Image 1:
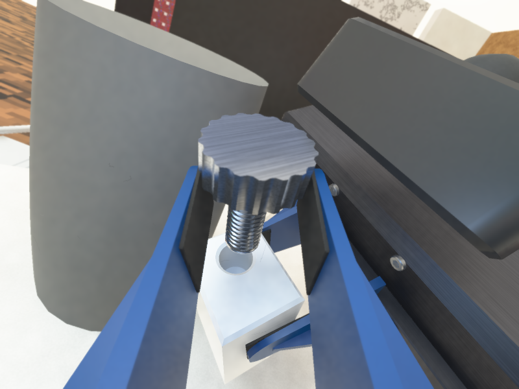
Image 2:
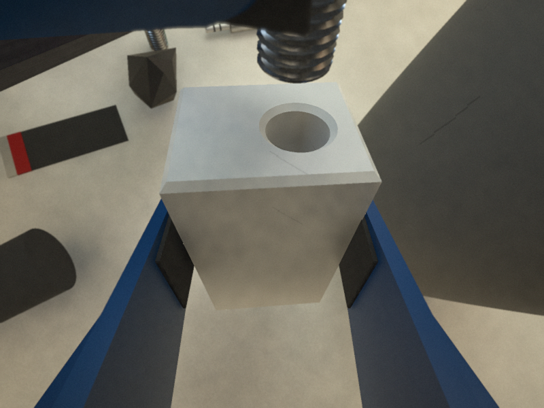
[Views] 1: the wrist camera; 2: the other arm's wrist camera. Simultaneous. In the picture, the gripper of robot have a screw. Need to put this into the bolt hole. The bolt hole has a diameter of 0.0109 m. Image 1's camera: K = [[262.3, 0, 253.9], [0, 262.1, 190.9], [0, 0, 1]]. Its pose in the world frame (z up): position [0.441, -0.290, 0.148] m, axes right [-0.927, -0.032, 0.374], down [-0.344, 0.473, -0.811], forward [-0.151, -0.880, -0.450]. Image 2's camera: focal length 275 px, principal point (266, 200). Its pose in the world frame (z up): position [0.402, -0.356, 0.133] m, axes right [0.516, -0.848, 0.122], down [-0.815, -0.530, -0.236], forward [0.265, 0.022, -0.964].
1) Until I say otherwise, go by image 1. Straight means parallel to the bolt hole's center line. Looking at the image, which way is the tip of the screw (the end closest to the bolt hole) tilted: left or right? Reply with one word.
left
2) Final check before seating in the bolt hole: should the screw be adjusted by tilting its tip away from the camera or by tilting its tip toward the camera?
It should be adjusted by tilting its tip 3° away from the camera.
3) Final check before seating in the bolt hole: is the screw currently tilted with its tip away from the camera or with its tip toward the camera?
It is tilted with its tip 3° toward the camera.
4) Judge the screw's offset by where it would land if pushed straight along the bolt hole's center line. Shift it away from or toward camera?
Away
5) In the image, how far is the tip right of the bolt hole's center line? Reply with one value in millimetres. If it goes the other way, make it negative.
+1.5
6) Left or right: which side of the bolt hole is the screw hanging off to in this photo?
right
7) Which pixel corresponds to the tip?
(241, 240)
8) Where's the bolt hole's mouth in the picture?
(236, 256)
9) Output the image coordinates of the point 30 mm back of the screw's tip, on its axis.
(257, 152)
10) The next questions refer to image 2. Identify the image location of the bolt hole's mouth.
(298, 125)
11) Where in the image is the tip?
(294, 62)
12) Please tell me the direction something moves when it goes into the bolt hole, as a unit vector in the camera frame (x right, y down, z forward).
[-0.01, 0.60, 0.80]
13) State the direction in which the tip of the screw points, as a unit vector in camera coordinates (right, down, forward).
[-0.03, 0.53, 0.85]
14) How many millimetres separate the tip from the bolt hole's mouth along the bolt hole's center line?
10.8 mm
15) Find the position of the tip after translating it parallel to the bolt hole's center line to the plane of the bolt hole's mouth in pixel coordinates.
(288, 129)
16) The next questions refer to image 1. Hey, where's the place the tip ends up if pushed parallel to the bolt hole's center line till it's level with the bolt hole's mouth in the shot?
(240, 259)
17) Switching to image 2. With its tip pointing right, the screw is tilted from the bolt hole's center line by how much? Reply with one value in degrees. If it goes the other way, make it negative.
-2
